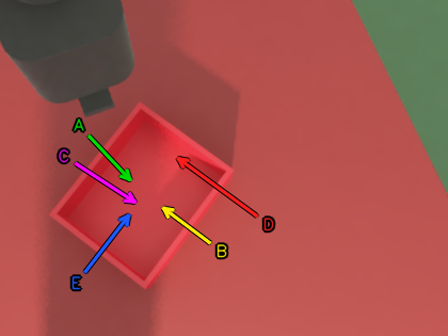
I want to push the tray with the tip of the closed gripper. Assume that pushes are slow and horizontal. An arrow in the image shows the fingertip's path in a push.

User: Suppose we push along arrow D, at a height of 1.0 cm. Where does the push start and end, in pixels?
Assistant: From (256, 215) to (178, 158)

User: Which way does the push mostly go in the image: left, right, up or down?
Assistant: left

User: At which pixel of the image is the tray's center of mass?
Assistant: (145, 196)

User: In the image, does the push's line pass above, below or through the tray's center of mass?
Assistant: Above it

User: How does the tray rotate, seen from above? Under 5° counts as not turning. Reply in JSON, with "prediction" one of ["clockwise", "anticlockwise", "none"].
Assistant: {"prediction": "anticlockwise"}
